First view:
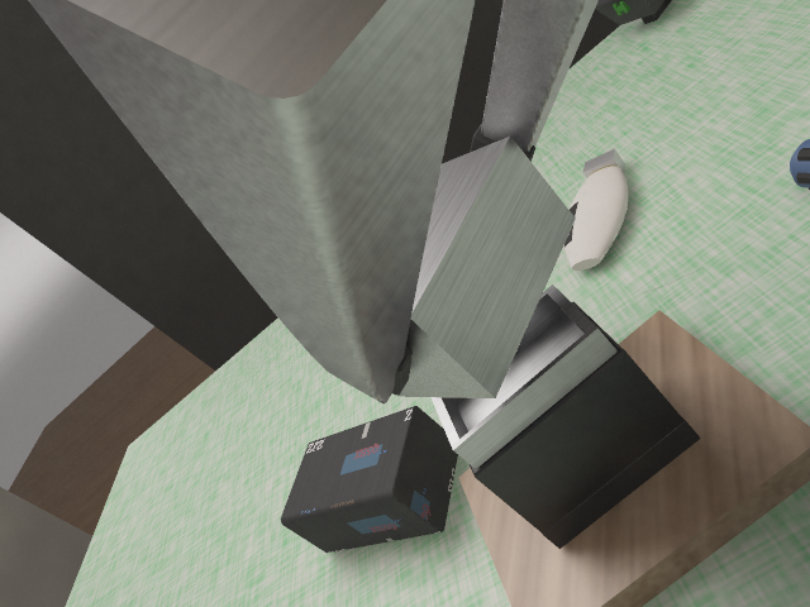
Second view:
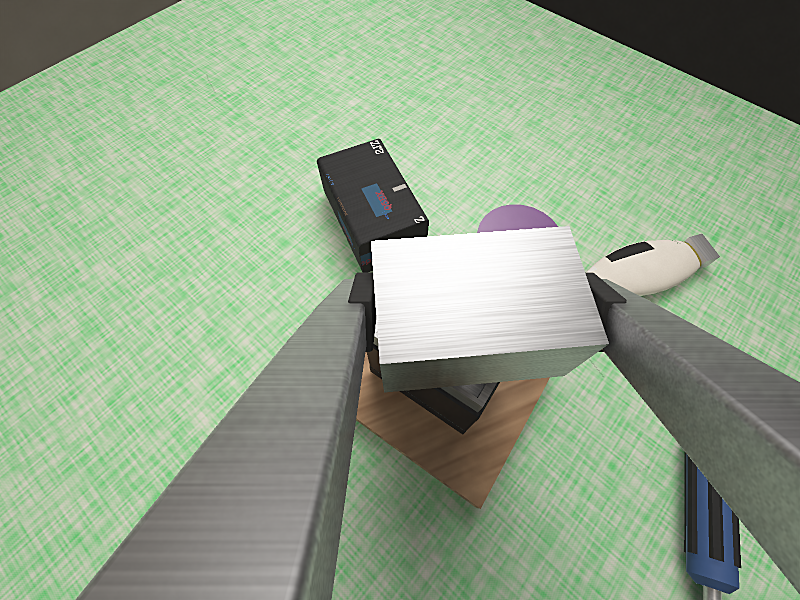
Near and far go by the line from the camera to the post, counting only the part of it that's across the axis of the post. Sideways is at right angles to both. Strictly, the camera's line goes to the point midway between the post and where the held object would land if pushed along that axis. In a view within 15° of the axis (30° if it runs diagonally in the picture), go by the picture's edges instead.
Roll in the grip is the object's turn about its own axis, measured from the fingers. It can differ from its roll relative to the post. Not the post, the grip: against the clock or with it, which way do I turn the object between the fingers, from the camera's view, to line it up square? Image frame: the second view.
with
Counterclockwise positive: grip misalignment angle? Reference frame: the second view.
+5°
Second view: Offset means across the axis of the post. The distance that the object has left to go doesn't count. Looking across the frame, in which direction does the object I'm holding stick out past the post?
To the right.
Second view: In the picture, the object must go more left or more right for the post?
More left
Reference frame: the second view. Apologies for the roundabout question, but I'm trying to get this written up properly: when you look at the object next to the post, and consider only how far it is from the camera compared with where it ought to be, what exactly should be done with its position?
Move it farther from the camera
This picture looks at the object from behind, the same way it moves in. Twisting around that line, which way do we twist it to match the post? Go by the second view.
Clockwise.
